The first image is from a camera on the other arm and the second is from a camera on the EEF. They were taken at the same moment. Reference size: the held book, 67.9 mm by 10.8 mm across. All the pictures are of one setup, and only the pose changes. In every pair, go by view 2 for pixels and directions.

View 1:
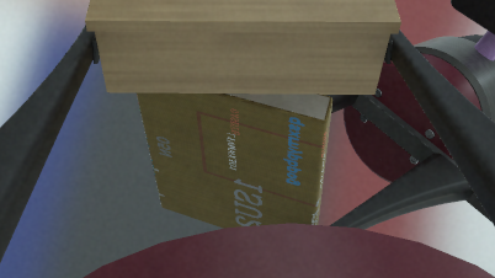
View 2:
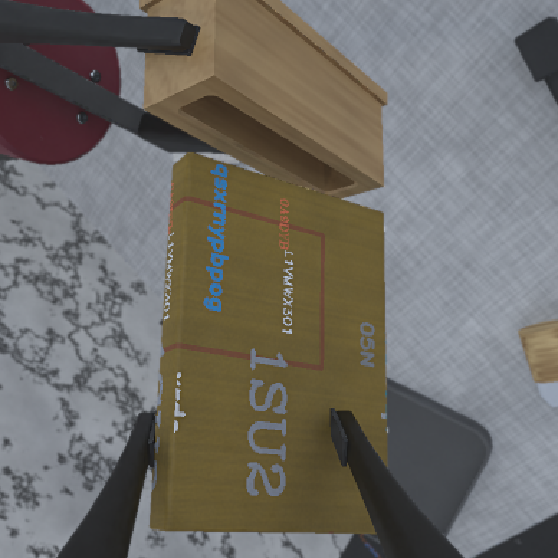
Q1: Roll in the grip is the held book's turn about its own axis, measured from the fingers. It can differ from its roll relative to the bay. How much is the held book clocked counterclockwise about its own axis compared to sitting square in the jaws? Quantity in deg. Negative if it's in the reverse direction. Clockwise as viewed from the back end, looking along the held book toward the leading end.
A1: -29

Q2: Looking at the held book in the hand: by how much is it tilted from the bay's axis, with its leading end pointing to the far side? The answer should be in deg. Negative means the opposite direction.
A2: 2

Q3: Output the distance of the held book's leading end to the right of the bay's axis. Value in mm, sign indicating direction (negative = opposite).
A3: 2.1

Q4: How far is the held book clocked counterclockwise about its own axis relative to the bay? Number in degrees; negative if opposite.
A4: 19

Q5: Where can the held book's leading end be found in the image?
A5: (284, 190)

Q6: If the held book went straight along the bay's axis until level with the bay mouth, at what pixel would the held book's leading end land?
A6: (284, 156)

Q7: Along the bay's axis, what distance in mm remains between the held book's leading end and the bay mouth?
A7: 10.5 mm

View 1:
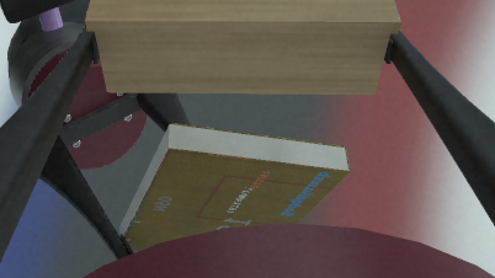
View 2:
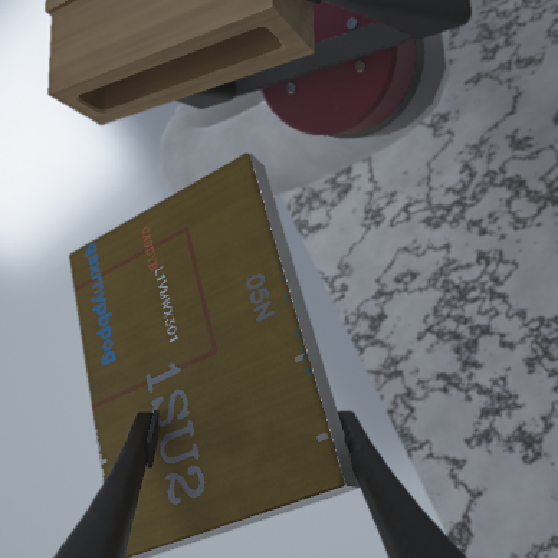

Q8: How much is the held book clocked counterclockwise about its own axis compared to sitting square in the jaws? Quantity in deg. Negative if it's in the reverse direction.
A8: 32

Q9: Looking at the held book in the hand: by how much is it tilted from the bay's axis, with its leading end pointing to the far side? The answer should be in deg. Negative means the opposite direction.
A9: 14

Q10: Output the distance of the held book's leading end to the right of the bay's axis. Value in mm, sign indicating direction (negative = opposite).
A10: -3.1

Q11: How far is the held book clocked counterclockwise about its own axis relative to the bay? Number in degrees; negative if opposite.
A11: -3

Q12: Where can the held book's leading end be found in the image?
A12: (162, 212)

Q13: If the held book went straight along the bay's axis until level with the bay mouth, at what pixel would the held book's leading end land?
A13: (163, 91)

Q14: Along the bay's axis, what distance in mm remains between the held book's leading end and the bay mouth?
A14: 40.0 mm

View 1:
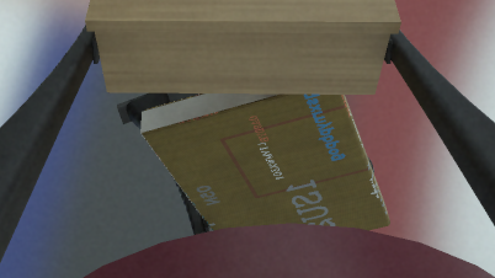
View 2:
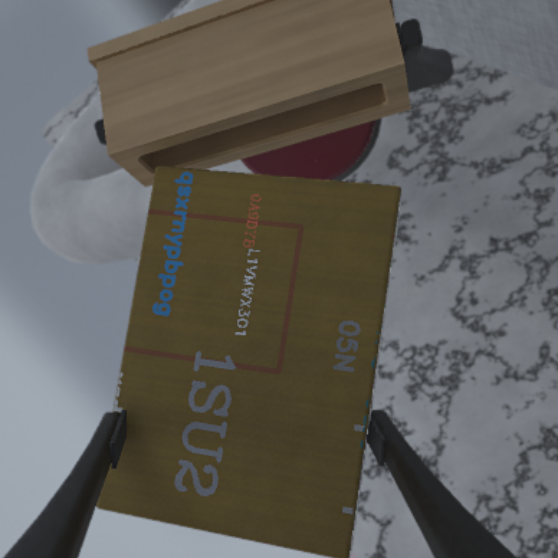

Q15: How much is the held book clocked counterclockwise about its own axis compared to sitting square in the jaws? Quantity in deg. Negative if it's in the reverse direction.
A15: 14

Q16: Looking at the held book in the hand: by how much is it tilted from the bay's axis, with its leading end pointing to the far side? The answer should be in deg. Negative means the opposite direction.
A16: -6

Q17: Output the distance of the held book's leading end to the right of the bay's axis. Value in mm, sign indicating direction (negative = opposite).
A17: 1.9

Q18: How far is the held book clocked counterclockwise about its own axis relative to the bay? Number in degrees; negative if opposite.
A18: -5

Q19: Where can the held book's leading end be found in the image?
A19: (276, 181)

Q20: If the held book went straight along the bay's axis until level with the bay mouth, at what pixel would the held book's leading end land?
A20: (267, 134)

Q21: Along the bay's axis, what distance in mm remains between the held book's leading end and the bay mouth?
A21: 14.4 mm

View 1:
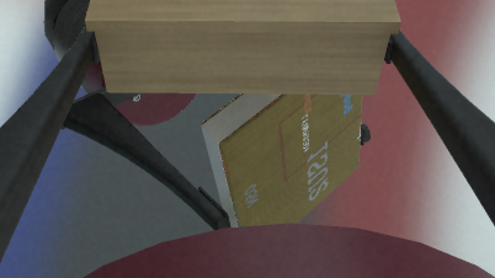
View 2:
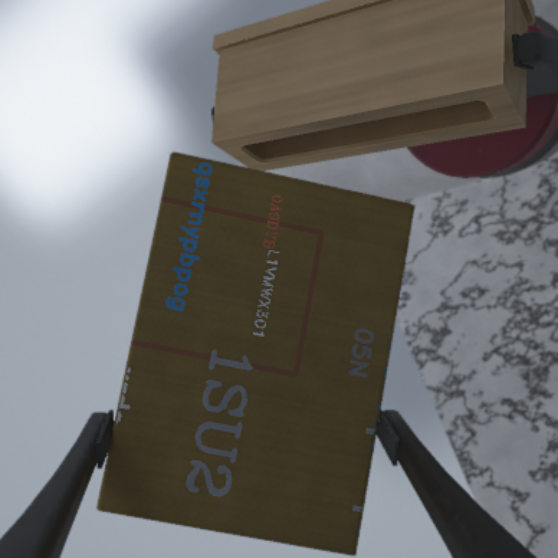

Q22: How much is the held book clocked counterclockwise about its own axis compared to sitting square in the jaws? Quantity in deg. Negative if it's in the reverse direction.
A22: -4

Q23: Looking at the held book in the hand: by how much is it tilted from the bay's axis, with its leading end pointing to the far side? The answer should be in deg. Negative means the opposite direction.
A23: -2

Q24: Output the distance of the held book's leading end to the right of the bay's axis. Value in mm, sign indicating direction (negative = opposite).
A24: -17.4

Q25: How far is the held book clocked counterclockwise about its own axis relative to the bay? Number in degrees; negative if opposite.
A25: -39

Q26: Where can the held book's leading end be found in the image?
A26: (291, 183)

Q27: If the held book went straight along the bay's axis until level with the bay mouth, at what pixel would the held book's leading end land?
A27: (295, 137)

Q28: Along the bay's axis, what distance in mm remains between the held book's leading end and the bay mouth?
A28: 13.5 mm

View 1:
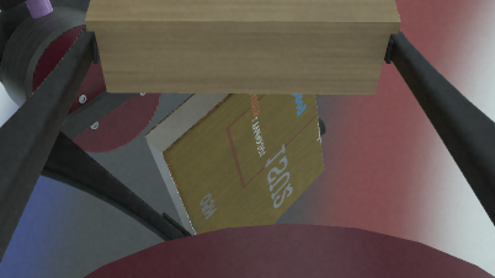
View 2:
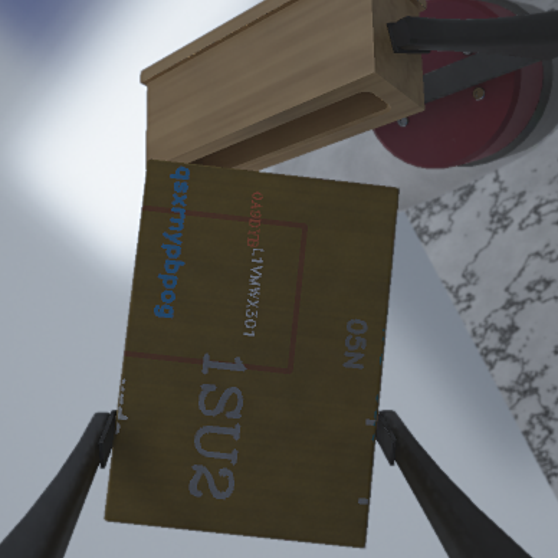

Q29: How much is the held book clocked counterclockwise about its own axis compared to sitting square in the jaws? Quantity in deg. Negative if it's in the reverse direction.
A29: 0

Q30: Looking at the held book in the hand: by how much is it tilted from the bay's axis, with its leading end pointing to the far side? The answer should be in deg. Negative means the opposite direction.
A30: -6

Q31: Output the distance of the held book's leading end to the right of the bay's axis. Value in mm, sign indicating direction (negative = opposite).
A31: -0.1

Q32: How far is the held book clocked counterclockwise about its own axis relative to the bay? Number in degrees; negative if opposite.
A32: -43

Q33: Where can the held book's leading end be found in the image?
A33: (272, 178)

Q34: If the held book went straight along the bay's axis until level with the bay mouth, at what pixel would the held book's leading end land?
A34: (271, 135)

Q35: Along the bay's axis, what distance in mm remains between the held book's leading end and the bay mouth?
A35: 12.7 mm

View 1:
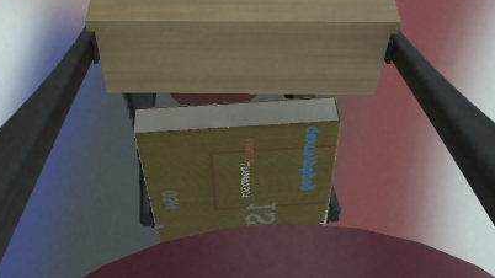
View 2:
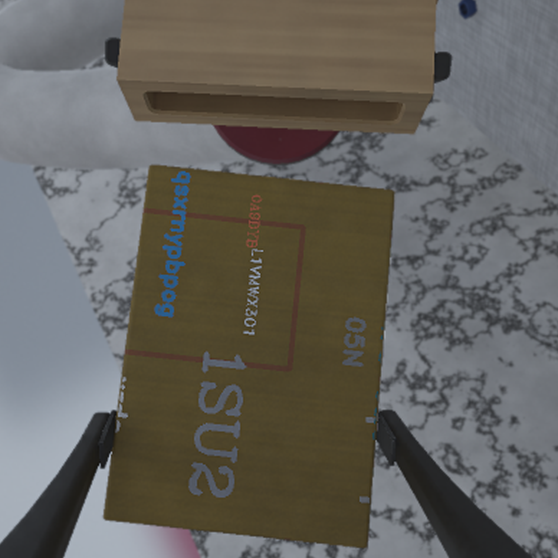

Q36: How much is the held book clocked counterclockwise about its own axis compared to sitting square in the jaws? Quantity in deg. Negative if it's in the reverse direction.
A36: 1

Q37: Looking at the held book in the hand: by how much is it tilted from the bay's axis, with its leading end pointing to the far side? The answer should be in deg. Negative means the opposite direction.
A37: 0

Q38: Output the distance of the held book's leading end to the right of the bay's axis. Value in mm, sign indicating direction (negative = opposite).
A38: 0.9

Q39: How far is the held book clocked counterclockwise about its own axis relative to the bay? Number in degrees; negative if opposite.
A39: -3

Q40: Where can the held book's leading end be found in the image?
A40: (271, 183)

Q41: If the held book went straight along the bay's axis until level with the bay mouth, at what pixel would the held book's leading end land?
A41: (275, 119)

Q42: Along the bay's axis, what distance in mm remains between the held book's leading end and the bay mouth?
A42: 18.9 mm
